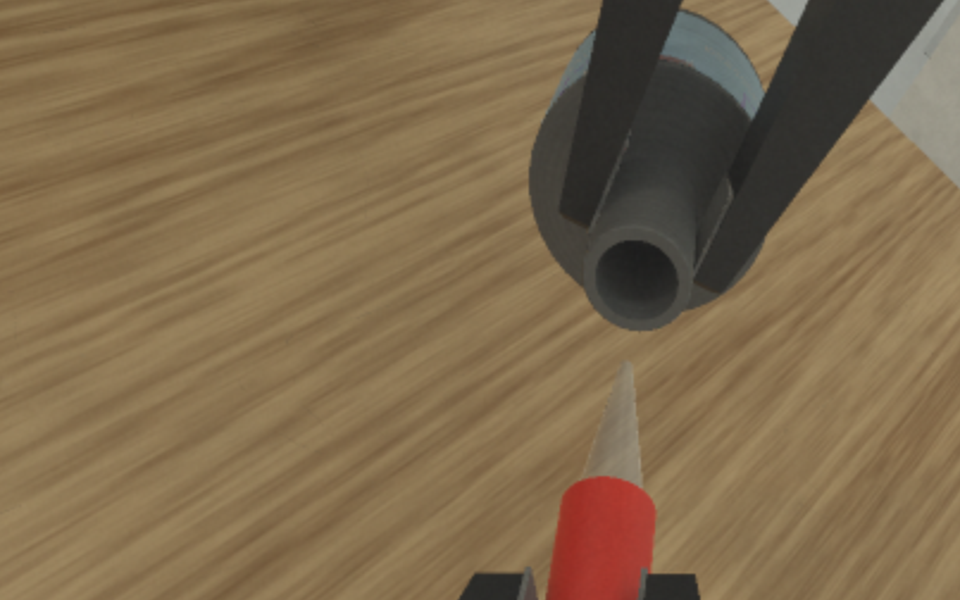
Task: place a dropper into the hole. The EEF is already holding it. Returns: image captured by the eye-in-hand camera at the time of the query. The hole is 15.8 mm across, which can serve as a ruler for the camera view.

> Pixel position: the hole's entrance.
(636, 281)
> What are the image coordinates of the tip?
(626, 365)
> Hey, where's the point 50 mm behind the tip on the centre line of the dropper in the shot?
(598, 589)
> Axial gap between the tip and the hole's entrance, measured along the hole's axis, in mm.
24 mm
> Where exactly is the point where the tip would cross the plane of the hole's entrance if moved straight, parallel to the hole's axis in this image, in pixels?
(636, 302)
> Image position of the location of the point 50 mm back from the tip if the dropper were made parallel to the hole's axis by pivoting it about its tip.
(594, 551)
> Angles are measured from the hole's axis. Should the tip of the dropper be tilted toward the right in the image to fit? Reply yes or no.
yes
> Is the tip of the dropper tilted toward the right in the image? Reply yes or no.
no
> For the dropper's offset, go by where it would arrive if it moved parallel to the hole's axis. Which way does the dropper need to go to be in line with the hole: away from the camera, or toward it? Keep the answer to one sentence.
It needs to go toward the camera.
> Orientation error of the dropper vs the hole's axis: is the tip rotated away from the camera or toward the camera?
Toward
